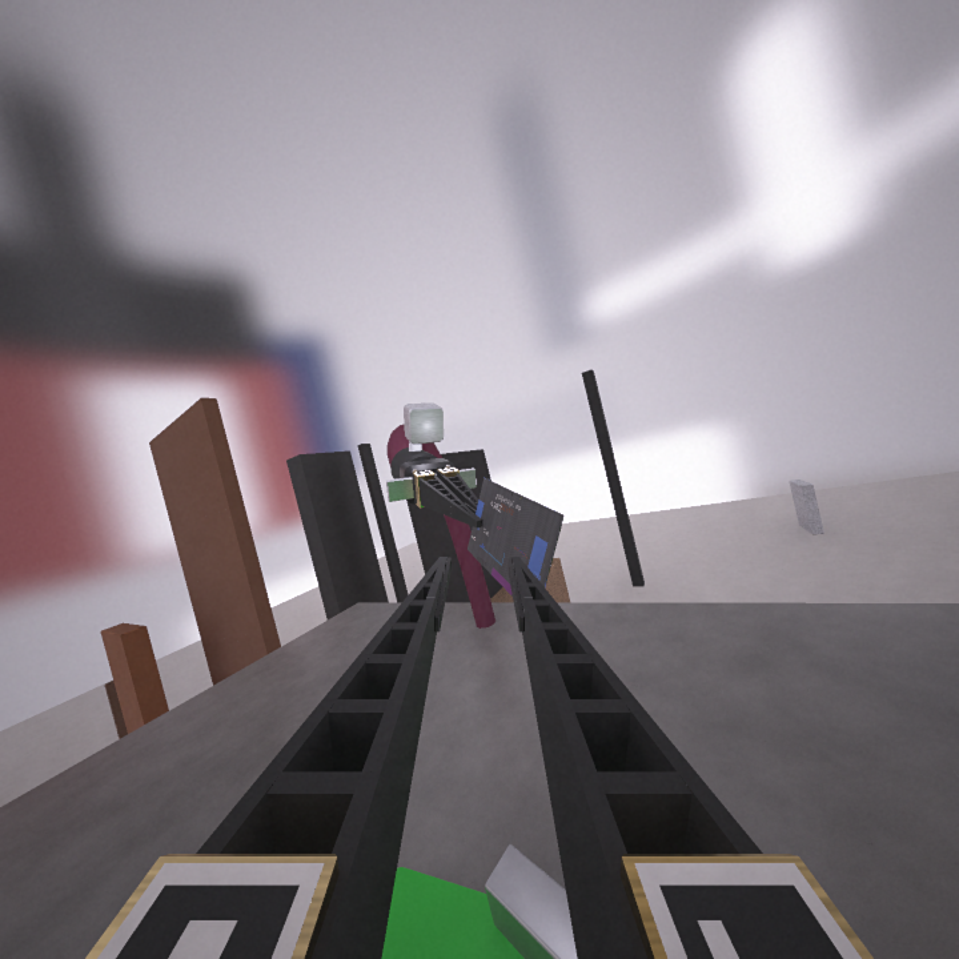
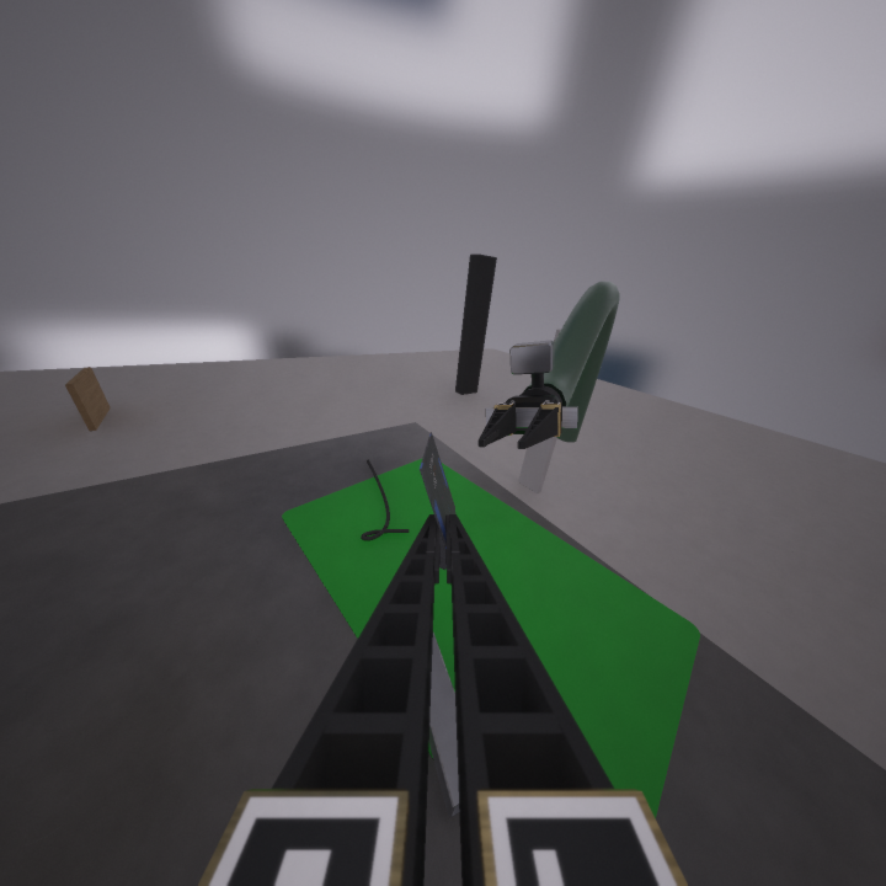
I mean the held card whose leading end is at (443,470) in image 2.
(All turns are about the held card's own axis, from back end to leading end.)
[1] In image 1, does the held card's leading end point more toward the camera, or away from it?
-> Toward

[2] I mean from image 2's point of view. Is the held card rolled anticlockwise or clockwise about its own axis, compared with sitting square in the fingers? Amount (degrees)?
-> Anticlockwise, 16.9°
